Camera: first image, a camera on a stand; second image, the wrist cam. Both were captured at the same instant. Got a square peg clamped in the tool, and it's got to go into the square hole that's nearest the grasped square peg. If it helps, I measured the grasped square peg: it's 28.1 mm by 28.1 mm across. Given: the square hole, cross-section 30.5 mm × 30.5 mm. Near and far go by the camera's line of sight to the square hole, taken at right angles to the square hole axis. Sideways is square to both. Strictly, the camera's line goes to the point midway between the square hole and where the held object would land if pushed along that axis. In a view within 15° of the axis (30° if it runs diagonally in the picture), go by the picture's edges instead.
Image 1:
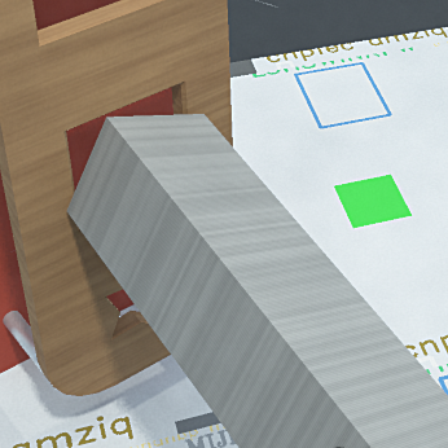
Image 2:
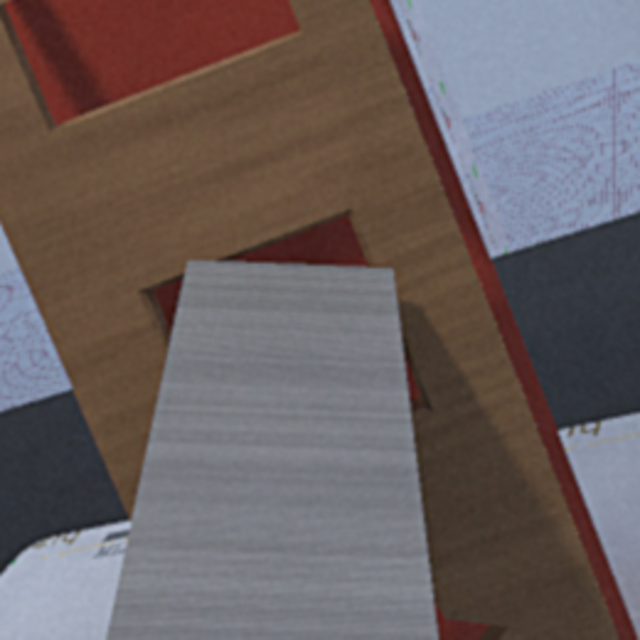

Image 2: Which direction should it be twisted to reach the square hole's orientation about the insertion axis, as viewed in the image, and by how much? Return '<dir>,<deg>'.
counterclockwise,24

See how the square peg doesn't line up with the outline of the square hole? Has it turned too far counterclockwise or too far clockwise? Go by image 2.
clockwise

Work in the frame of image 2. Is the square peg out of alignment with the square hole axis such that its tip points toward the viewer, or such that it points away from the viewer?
toward

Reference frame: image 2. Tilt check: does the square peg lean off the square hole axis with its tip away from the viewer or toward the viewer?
toward

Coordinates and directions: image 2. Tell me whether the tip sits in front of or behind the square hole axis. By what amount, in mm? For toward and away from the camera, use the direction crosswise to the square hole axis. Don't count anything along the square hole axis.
0.0 mm
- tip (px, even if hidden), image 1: (135, 160)
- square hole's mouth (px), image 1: (132, 156)
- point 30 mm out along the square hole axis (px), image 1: (200, 225)
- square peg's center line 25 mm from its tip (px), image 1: (188, 226)
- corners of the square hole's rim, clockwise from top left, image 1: (67, 132), (182, 84), (189, 177), (81, 228)
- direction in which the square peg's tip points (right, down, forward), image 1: [-0.63, -0.59, 0.51]
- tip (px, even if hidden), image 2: (286, 356)
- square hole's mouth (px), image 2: (287, 352)
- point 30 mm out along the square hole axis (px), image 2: (282, 437)
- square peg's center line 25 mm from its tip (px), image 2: (282, 447)
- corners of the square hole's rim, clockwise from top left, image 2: (145, 294), (348, 215), (426, 409), (227, 485)
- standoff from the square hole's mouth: 1.7 mm
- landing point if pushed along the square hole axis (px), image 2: (286, 352)
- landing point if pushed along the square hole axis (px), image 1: (131, 156)

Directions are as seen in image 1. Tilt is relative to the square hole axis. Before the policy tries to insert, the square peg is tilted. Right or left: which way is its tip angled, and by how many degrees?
Right, 5 degrees
